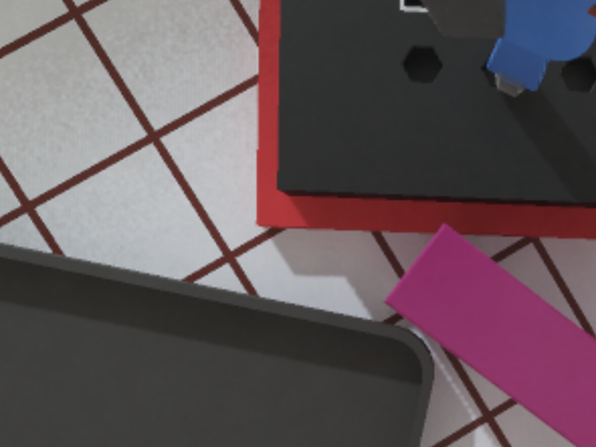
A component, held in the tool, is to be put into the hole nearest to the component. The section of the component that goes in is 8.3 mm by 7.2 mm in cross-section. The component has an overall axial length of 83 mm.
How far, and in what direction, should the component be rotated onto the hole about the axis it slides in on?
22 degrees counterclockwise
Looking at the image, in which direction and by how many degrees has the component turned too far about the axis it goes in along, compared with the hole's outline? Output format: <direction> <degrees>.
clockwise 22
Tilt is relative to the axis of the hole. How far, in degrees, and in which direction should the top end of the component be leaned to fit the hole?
2° to the left
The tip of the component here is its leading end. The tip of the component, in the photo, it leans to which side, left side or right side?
left
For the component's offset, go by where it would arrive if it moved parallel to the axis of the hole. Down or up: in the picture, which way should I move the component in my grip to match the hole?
up
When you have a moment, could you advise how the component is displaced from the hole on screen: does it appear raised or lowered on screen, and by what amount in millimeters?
Lowered, 2.2 mm
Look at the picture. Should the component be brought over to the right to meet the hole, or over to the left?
left
